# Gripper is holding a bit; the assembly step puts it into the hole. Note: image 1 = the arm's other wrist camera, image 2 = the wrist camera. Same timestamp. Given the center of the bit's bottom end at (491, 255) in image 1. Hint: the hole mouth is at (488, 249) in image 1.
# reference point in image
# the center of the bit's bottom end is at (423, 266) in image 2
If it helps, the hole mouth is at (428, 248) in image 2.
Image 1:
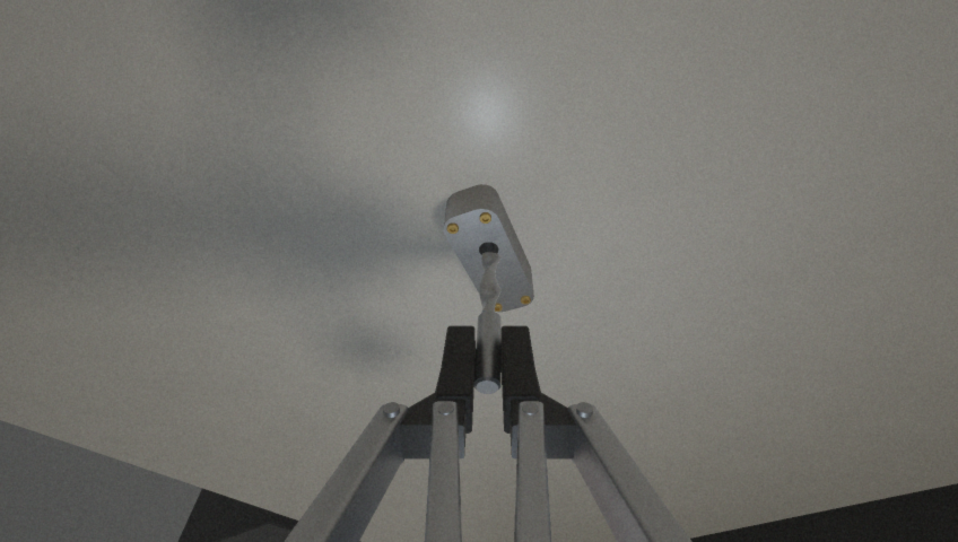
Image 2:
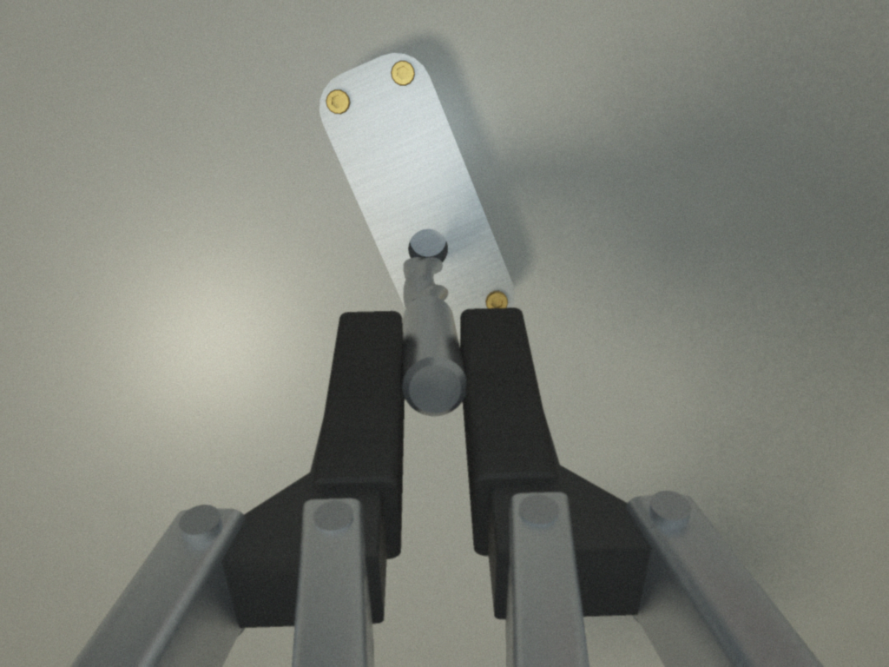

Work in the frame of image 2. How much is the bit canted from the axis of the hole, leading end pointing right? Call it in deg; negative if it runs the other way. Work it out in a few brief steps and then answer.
Leading end at (423, 266)
50 mm back along its center line: (429, 333)
If it were straight, that would be at (421, 315)
The difference has a component of 7.7 px right
At about 5.66 px/mm, that's 7.7 / 5.66 = 1.4 mm
Its back end leans asin(1.4 / 50) = 2° that way, so its leading end points left
=> -2
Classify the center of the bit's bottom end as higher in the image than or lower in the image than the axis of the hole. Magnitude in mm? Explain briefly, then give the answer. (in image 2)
Leading end at (423, 266), hole at (428, 248)
Gap along the axis ≈ 8.0 mm
Pushed straight in, it lands at (423, 260)
Its miss has a component of 11.6 px down in the image
Scale that way ≈ 3.99 px/mm
Offset = 11.6 / 3.99 = 2.9 mm
=> lower, 2.9 mm
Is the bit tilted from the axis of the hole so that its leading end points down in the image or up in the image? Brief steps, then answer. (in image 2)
Leading end at (423, 266)
50 mm back along its center line: (429, 333)
If it were straight, that would be at (421, 315)
The difference has a component of 18.5 px down in the image
At about 5.49 px/mm, that's 18.5 / 5.49 = 3.4 mm
Its back end leans asin(3.4 / 50) = 4° that way, so its leading end points up in the image
=> up
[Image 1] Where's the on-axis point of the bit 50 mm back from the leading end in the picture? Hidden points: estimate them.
(489, 333)
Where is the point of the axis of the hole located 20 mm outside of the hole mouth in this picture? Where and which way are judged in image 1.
(488, 277)
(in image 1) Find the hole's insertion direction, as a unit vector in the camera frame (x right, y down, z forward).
[0.00, -0.67, 0.74]
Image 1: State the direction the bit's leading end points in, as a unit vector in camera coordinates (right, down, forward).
[0.03, -0.62, 0.78]
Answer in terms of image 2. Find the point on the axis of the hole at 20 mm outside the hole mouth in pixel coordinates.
(428, 262)
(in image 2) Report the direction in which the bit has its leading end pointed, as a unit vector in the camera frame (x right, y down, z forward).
[-0.05, -0.32, 0.95]
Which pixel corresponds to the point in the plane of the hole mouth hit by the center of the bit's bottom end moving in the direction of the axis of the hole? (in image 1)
(491, 245)
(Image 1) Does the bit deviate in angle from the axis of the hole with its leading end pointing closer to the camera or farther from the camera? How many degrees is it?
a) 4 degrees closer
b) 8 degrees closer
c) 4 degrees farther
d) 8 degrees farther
c
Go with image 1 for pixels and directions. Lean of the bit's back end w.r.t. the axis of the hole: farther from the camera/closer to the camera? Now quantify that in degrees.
closer, 4 degrees
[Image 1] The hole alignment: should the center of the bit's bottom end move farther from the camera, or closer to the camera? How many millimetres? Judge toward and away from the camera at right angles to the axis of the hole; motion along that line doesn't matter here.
farther, 2.9 mm
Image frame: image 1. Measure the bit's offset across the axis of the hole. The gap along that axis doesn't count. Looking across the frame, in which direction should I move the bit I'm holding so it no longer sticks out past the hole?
To the left.
